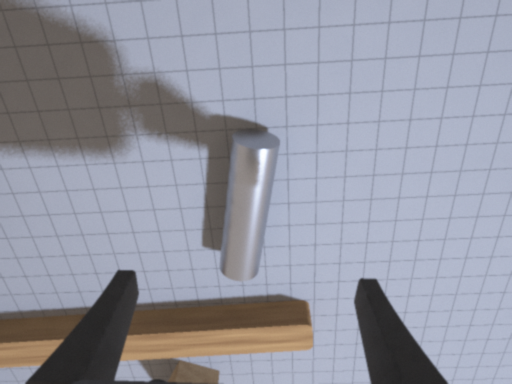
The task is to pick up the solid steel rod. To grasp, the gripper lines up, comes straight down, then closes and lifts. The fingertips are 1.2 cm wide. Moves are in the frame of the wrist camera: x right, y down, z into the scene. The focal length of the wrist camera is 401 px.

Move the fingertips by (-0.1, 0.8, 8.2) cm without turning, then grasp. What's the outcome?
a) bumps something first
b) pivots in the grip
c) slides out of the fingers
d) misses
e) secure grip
e
